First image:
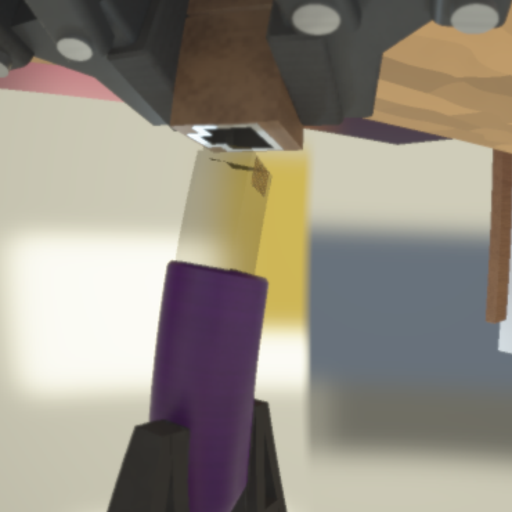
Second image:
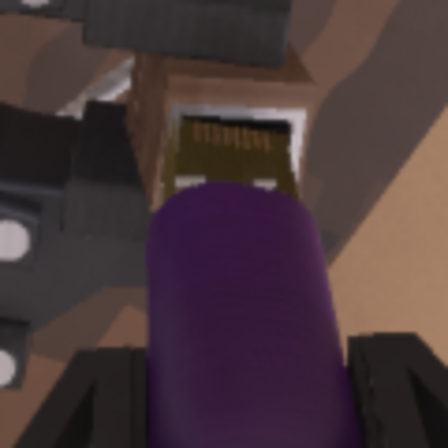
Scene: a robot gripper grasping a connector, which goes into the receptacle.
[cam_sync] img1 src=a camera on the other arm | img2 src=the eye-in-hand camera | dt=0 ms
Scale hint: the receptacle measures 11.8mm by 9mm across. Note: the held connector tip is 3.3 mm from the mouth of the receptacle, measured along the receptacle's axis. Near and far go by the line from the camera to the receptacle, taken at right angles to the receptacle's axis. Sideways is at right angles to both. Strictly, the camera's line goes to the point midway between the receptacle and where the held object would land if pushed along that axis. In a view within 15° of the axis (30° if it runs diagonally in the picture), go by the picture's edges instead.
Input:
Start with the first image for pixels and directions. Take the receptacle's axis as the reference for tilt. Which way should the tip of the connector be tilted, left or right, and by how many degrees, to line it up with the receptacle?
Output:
Left, 8.9 degrees

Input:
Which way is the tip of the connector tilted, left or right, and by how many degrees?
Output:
Right, 8.9 degrees
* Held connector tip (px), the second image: (223, 153)
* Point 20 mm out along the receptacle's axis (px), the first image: (235, 283)

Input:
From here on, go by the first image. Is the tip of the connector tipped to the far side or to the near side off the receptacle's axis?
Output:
Far side

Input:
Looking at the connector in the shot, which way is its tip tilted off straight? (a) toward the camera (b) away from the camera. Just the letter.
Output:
b
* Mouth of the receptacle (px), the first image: (241, 138)
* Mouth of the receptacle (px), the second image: (233, 148)

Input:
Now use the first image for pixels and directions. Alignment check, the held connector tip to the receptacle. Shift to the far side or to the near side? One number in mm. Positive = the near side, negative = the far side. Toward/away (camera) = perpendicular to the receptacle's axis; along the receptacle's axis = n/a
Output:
-2

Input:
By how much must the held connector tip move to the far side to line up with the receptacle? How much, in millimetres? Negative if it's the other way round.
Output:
+2
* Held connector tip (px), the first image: (240, 159)
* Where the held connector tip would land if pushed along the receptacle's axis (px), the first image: (242, 135)

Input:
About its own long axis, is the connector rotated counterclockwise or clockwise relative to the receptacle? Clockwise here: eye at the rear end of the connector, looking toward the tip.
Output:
Clockwise

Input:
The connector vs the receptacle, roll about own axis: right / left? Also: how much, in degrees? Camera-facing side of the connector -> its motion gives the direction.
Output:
3.0° right
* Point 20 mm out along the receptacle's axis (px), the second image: (275, 241)
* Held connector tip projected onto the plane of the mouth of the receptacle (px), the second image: (218, 140)
